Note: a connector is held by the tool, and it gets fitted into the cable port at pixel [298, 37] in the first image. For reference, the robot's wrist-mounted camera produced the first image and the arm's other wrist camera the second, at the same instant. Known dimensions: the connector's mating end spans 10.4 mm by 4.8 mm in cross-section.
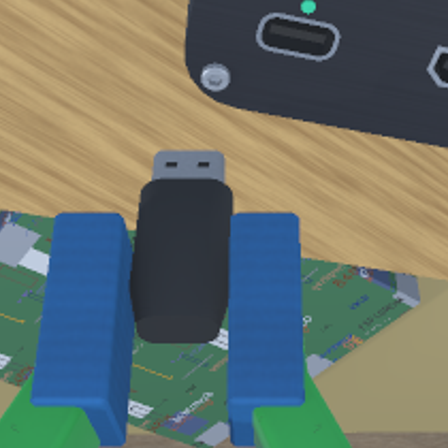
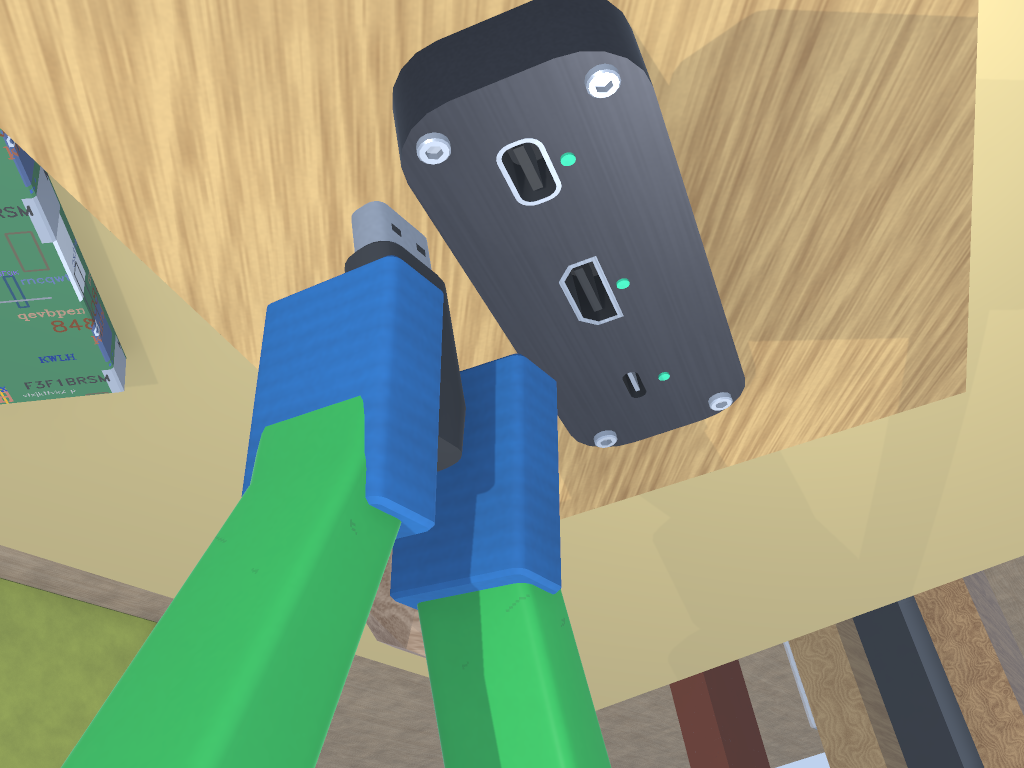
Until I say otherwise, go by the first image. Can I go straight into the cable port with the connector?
Not yet. Roll the connector 13° clockwise, as seen from its rear end. Move the connector 16 mm to the right and 13 mm toward the viewer. Then push it straight in.
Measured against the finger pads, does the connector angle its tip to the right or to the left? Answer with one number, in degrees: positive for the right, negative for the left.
0
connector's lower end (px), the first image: [189, 161]
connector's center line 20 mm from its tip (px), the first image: [182, 264]
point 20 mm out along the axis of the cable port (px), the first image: [303, 127]
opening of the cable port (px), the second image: [529, 173]
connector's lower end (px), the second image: [389, 228]
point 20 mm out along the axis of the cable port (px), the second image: [558, 288]
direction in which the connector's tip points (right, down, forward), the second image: [-0.16, -0.81, 0.56]
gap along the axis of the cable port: 13 mm
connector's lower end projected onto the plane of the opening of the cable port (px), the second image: [379, 152]
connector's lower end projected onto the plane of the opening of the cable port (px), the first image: [193, 104]
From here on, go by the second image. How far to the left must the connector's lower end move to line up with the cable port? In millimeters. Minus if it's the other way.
-18
